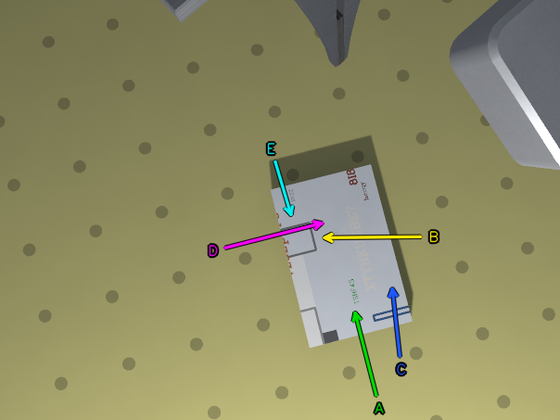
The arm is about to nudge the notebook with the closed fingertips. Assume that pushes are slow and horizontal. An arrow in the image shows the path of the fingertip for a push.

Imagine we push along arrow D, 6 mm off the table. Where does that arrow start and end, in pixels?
From [225, 247] to [321, 223]

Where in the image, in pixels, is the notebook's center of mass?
[340, 255]

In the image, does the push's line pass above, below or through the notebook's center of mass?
Above it

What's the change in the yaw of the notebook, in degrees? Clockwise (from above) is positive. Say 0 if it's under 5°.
21
